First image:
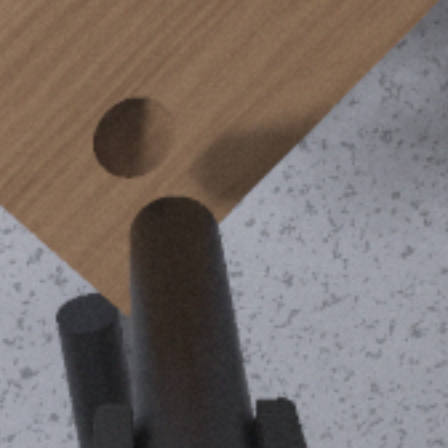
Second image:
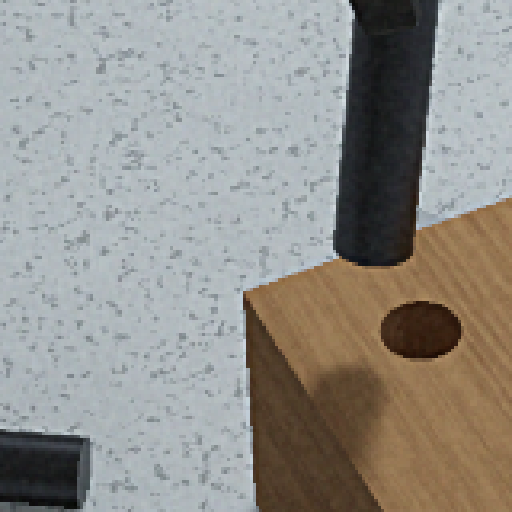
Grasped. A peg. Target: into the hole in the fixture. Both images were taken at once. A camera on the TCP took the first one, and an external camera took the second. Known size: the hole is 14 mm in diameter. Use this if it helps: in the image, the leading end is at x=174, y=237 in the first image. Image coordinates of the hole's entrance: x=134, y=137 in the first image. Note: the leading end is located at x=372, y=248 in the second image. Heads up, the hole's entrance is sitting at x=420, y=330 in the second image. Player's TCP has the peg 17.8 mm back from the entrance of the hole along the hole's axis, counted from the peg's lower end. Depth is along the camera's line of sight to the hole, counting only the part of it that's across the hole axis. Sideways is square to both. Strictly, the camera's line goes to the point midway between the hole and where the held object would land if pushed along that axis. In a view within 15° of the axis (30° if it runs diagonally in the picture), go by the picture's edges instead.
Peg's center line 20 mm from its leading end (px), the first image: x=182, y=313
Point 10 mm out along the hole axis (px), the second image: x=421, y=289
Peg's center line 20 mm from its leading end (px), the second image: x=383, y=139
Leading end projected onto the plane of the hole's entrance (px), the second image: x=373, y=322
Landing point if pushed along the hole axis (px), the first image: x=135, y=184

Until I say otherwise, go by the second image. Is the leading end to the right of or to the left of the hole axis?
Left

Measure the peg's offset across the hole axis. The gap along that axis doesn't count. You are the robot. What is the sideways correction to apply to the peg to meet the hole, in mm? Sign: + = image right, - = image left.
+8 mm

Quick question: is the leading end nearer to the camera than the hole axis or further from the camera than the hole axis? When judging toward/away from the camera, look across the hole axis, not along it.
Further

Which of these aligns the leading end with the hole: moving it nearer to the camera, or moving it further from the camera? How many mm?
2 mm nearer

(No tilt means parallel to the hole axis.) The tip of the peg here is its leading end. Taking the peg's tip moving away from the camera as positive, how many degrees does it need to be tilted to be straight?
17°

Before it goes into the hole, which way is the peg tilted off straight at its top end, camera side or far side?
Far side

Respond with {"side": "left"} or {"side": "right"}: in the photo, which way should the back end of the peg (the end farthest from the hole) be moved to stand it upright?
{"side": "left"}

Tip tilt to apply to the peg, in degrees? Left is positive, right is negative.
-5°
